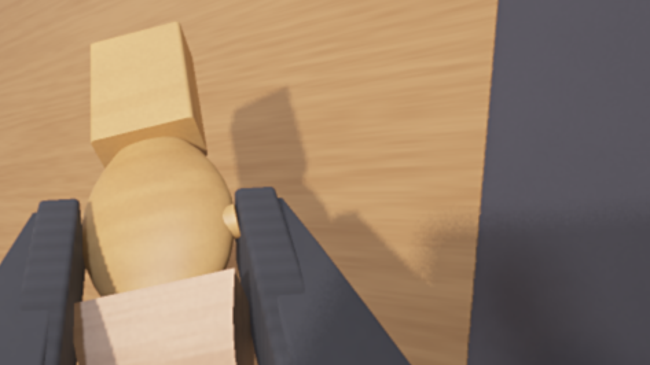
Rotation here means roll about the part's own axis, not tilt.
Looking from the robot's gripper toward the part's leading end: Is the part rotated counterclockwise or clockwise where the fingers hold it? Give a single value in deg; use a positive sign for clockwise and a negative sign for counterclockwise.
-14
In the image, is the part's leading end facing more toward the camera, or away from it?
Away
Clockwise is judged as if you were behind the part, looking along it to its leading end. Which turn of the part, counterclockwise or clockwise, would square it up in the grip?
Clockwise
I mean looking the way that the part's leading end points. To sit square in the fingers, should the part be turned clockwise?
Yes
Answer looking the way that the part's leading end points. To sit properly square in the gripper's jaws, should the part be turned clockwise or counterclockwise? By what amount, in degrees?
Clockwise, 14°
